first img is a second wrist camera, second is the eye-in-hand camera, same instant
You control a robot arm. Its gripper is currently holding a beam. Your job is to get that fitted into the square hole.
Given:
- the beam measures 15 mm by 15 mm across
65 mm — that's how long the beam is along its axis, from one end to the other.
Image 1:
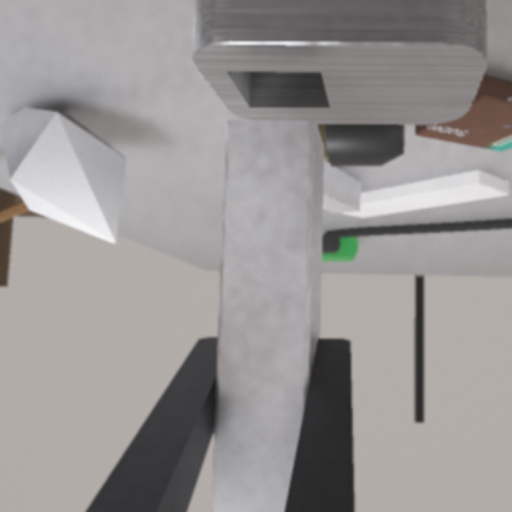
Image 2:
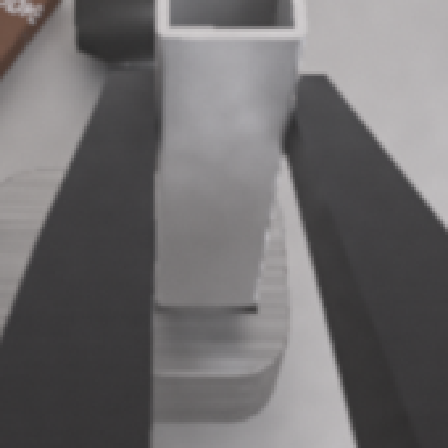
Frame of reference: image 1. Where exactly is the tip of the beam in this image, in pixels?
(278, 135)
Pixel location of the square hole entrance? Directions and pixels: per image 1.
(282, 91)
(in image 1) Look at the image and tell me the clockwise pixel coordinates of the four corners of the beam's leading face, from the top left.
(224, 120), (315, 120), (324, 148), (247, 148)
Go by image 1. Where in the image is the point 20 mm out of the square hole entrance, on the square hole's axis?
(279, 195)
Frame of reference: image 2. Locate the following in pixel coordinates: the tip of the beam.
(205, 259)
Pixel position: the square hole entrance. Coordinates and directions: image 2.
(204, 264)
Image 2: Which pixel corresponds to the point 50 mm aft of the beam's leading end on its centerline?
(222, 65)
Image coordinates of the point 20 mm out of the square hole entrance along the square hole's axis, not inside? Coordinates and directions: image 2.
(210, 205)
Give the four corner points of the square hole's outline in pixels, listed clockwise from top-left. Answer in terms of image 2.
(154, 219), (253, 219), (257, 313), (153, 312)
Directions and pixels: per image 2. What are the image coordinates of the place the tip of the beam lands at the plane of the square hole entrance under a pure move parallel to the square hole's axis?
(203, 286)
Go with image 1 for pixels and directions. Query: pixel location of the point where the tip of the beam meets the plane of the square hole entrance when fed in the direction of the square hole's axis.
(280, 82)
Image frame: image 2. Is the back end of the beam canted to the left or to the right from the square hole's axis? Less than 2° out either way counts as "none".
none
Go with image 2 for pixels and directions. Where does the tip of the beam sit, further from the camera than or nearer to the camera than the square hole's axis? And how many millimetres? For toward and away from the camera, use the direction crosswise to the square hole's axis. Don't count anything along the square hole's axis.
nearer, 3.8 mm
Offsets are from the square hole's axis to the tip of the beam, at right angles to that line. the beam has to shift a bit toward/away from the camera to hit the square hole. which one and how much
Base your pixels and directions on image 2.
away, 3.8 mm
